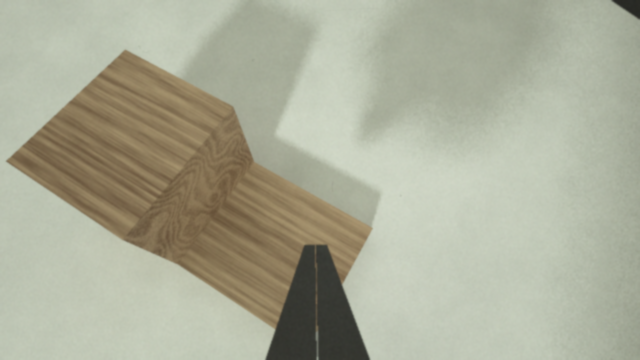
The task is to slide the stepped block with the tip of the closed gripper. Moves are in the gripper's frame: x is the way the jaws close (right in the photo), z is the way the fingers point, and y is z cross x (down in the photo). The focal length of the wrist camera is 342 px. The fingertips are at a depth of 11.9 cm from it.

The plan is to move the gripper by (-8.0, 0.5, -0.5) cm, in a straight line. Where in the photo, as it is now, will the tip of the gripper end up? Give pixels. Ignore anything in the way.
(79, 276)

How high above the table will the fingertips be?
4.6 cm

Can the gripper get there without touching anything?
Yes

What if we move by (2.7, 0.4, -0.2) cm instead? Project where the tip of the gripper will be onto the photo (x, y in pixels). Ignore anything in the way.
(394, 264)

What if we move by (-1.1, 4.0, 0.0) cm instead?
(289, 337)
